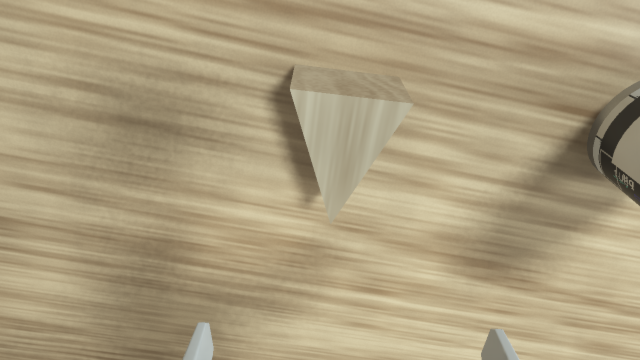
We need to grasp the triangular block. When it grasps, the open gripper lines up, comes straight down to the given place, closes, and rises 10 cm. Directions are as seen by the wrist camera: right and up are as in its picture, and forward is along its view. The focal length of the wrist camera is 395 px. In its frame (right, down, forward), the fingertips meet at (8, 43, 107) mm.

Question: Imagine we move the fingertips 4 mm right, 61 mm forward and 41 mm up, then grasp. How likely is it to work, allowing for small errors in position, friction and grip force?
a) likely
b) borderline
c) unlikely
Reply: b

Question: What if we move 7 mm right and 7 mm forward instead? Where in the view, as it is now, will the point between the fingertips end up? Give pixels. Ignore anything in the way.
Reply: (372, 329)

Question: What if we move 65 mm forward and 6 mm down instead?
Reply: (337, 292)

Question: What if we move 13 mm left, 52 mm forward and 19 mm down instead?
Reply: (307, 334)
